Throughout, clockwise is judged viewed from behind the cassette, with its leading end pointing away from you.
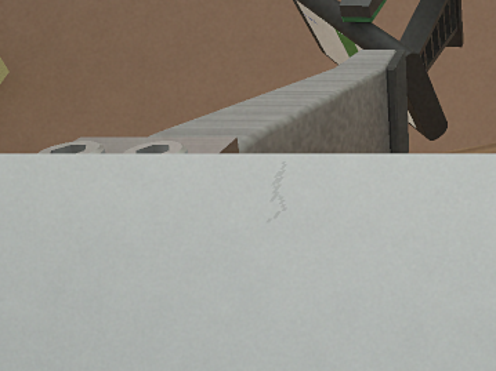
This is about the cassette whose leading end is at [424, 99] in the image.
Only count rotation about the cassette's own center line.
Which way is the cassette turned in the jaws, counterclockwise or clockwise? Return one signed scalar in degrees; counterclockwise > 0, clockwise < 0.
-15
